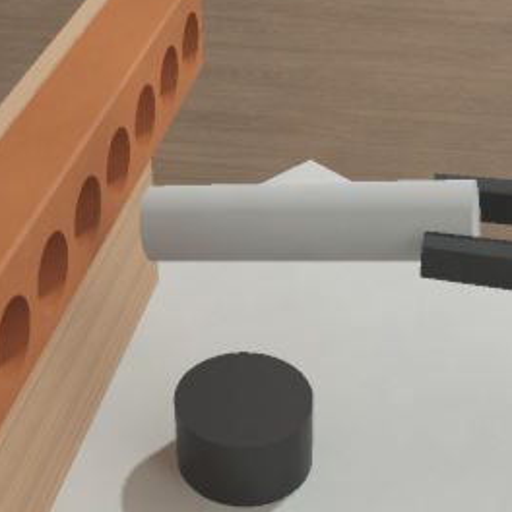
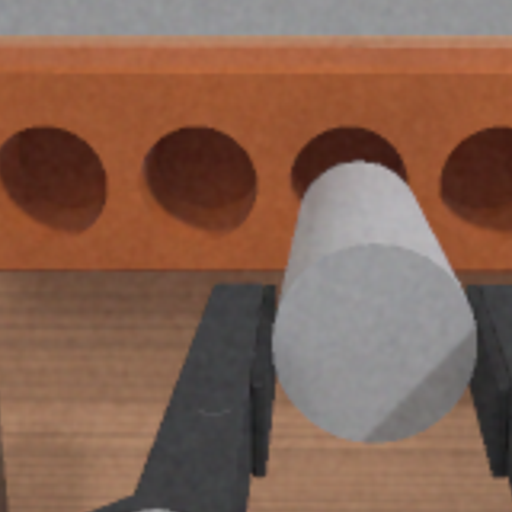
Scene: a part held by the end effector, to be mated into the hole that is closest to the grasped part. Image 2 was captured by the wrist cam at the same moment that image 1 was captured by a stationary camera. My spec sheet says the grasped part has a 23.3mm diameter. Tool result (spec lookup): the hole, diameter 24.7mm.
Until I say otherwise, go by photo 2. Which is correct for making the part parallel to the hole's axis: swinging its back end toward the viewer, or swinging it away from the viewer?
away
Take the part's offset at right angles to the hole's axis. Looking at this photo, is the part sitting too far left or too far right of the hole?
It's sitting too far right.
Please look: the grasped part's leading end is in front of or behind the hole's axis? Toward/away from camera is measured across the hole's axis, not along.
behind
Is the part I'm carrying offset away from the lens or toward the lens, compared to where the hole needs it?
It's offset away from the lens.
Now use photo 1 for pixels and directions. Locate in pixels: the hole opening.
[88, 214]
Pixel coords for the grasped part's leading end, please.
[152, 223]
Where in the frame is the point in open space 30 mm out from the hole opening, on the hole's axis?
[181, 225]
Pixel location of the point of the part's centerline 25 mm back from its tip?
[230, 223]
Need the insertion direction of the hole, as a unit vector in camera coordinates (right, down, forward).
[-0.96, -0.10, 0.25]
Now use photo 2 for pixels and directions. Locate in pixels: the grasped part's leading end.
[358, 222]
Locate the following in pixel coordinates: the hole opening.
[348, 184]
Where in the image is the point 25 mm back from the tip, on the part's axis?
[361, 243]
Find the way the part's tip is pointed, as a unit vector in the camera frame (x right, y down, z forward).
[0.01, -0.17, 0.99]
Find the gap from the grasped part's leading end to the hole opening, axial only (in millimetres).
20 mm
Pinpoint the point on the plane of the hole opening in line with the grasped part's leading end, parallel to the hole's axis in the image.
[356, 194]
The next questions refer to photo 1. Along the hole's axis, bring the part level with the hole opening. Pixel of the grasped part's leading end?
[90, 216]
